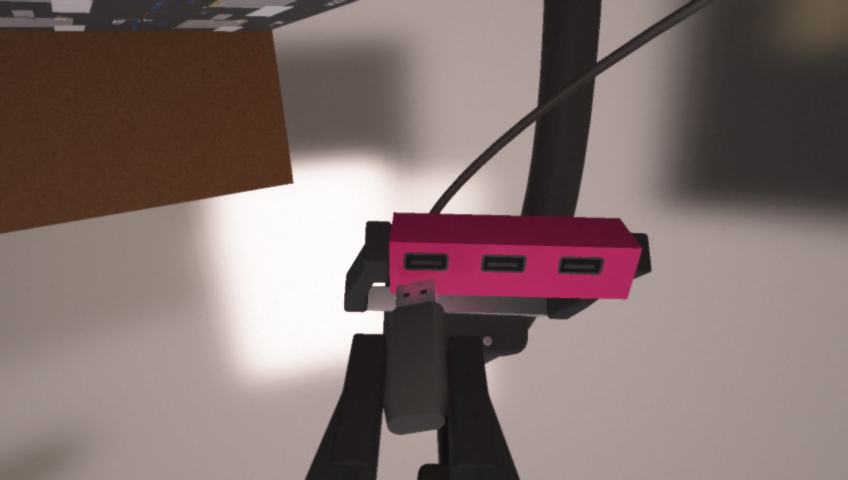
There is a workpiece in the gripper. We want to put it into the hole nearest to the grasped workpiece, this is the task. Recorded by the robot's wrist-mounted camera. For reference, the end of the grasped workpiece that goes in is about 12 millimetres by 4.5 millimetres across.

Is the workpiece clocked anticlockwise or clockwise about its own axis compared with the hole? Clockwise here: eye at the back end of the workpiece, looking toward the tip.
anticlockwise

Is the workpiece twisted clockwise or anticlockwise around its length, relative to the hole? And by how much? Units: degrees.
anticlockwise, 15 degrees

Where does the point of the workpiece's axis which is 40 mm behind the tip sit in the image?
x=416, y=392

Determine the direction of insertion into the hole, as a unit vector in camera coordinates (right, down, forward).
[0.01, -0.50, 0.86]

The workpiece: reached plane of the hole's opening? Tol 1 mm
no

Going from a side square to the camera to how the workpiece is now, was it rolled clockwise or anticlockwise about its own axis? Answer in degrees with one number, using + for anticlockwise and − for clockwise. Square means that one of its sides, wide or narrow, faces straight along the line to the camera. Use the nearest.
14

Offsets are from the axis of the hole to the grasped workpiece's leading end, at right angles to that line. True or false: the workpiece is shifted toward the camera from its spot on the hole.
False

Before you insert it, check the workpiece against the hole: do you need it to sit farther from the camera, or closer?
Closer

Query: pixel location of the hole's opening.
x=426, y=261

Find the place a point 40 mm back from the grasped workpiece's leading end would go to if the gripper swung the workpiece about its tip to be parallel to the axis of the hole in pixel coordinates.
x=414, y=386

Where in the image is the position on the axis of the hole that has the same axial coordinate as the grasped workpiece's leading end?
x=426, y=272

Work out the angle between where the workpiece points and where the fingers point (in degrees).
1 degree

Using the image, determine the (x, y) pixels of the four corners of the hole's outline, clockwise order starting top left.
x=406, y=254, x=446, y=255, x=445, y=268, x=406, y=267

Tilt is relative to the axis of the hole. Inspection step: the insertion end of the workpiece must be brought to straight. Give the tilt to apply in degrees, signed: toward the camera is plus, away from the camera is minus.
-3°

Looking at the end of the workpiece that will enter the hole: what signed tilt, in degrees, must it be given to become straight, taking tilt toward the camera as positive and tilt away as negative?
-3°

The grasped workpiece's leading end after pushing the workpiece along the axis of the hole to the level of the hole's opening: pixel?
x=417, y=275

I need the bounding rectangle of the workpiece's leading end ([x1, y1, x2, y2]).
[396, 277, 437, 296]

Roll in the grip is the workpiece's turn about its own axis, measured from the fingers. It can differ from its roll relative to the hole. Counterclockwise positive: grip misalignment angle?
+15°

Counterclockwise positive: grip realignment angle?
-15°

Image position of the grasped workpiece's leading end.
x=417, y=287
